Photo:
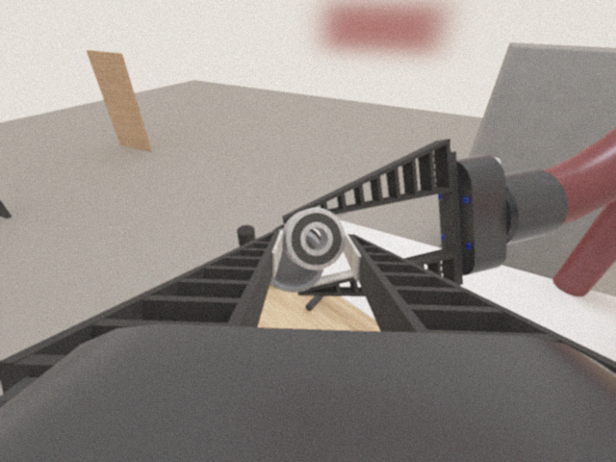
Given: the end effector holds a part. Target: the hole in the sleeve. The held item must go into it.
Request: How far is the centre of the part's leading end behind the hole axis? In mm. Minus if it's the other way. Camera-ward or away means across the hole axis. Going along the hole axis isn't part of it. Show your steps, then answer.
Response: Leading end at [310, 238], hole at [292, 262]
Gap along the axis ≈ 12.9 mm
Pushed straight in, it lands at [310, 233]
Its miss has a component of 29.7 px toward the viewer
Scale that way ≈ 1.51 px/mm
Offset = 29.7 / 1.51 = 19.7 mm
Answer: -19.7

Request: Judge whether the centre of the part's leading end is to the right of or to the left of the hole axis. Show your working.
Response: Leading end at [310, 238], hole at [292, 262]
Gap along the axis ≈ 12.9 mm
Pushed straight in, it lands at [310, 233]
Its miss has a component of 15.8 px to the right
Scale that way ≈ 1.56 px/mm
Offset = 15.8 / 1.56 = 10.1 mm
Answer: Right

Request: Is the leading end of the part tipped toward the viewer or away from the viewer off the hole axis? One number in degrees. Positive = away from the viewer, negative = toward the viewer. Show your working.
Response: Leading end at [310, 238]
10 mm back along its center line: [315, 238]
If it were straight, that would be at [310, 242]
The difference has a component of 3.8 px toward the viewer
At about 1.74 px/mm, that's 3.8 / 1.74 = 2.2 mm
Its back end leans asin(2.2 / 10) = 13° that way, so its leading end points away from the viewer
Answer: 13

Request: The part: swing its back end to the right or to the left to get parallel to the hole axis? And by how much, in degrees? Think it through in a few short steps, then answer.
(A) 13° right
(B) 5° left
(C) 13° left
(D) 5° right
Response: Leading end at [310, 238]
10 mm back along its center line: [315, 238]
If it were straight, that would be at [310, 242]
The difference has a component of 4.2 px to the right
At about 1.79 px/mm, that's 4.2 / 1.79 = 2.3 mm
Its back end leans asin(2.3 / 10) = 13° that way, so its leading end points to the left
Answer: C
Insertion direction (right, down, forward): [-0.01, -0.21, 0.98]
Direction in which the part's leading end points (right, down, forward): [-0.25, 0.00, 0.97]
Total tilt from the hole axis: 19°
